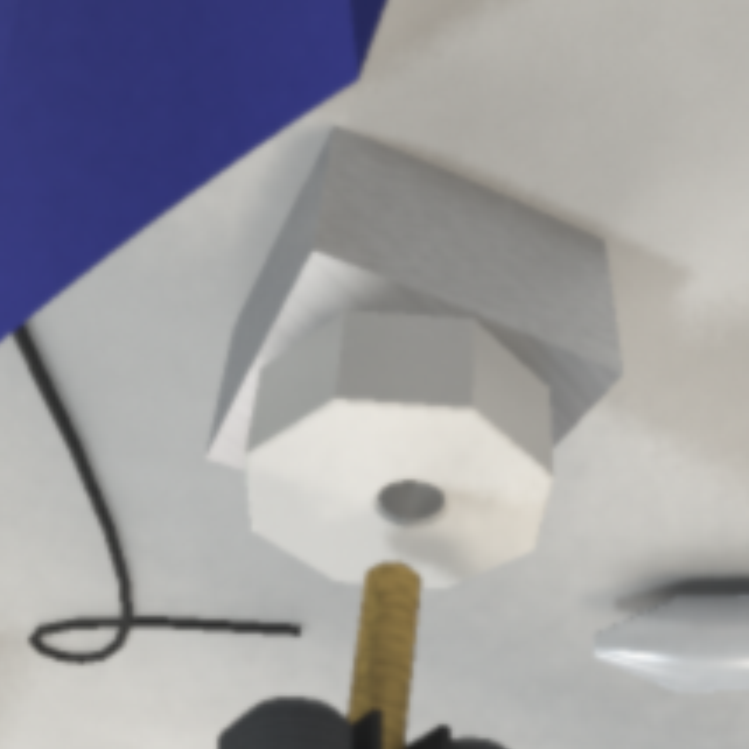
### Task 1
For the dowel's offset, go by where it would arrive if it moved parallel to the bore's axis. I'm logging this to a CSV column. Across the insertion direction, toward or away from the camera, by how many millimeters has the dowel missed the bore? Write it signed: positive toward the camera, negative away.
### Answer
-3.3
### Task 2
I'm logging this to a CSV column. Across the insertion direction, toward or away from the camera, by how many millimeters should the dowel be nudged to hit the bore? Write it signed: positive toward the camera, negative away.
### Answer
3.3
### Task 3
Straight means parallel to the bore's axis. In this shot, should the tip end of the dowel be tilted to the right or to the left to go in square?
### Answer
It should be tilted to the left.
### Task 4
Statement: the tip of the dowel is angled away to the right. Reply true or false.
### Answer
true
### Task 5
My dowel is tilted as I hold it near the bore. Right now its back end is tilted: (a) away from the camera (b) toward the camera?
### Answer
a
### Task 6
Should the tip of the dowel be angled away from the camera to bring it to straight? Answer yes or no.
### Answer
yes
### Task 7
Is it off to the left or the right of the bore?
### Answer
left
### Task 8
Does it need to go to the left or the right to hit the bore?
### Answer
right
